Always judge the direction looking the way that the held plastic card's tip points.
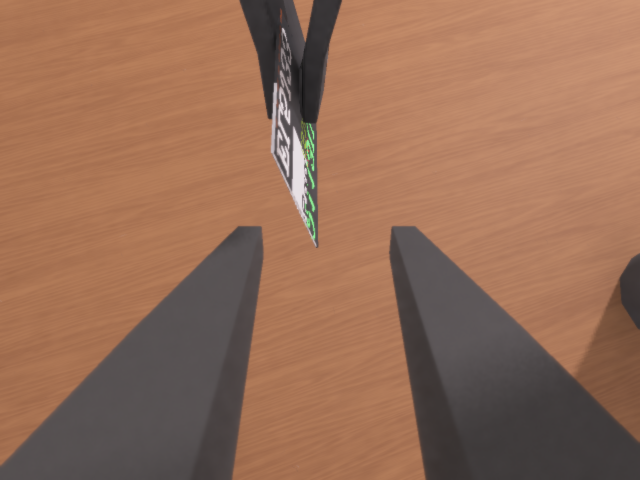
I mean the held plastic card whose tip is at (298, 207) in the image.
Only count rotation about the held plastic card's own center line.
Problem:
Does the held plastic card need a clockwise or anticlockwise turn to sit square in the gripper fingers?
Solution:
Anticlockwise
